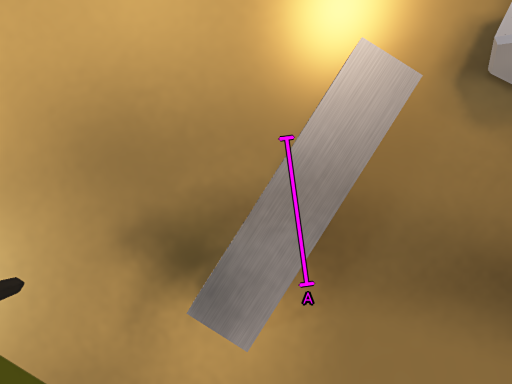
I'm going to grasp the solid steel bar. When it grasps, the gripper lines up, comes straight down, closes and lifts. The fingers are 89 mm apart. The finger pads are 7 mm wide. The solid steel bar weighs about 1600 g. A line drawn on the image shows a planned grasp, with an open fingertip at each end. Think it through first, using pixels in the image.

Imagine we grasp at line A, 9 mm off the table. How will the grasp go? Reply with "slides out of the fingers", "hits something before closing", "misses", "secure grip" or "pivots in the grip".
Open fingertips: [286, 138] and [306, 284]
Way in: clear.
The fingers overlap it by 20 mm from their tips.
They meet a corner or a slope.
That's too steep for friction to hold.
Answer: slides out of the fingers
